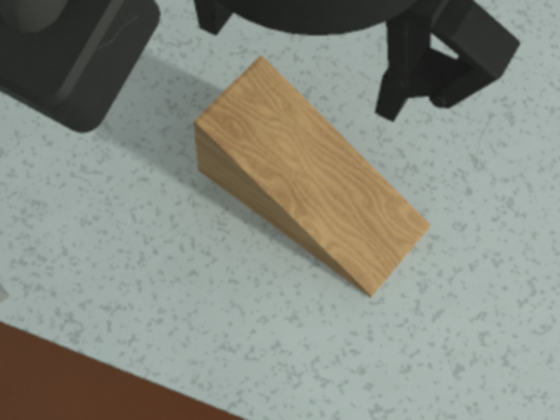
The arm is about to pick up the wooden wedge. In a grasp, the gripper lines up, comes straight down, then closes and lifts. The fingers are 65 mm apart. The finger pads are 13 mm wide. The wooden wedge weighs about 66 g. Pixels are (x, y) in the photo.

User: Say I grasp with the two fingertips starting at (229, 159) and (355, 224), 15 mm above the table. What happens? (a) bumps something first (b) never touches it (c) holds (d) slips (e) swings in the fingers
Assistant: a
